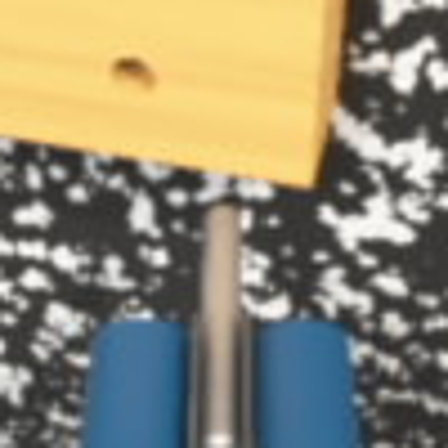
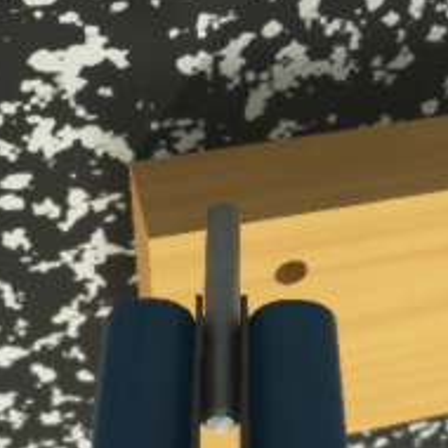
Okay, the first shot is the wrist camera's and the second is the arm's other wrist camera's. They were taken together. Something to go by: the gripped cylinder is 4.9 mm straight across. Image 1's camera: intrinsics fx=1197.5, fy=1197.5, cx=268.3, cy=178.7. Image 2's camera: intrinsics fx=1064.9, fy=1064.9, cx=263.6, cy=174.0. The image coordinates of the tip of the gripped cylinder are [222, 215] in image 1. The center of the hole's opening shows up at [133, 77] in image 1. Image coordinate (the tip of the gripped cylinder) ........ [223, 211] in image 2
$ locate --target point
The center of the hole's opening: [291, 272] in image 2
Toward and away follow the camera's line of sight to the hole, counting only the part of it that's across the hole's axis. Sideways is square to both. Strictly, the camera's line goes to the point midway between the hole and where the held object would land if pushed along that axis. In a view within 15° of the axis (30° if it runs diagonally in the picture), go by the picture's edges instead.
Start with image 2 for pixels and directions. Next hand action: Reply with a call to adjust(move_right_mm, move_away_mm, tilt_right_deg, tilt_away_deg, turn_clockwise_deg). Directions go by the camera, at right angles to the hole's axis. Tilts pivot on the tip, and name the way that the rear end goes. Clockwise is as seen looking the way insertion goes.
adjust(6.7, 21.0, 13, 4, 0)
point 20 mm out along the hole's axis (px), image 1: [79, 182]
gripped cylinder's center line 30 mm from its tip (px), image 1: [220, 402]
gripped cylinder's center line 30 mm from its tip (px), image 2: [220, 377]
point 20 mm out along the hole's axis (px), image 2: [327, 370]
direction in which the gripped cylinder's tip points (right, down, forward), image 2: [-0.02, -0.67, 0.74]
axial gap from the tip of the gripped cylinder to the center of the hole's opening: 2 mm
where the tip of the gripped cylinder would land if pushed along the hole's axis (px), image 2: [220, 201]
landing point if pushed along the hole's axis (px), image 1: [226, 205]
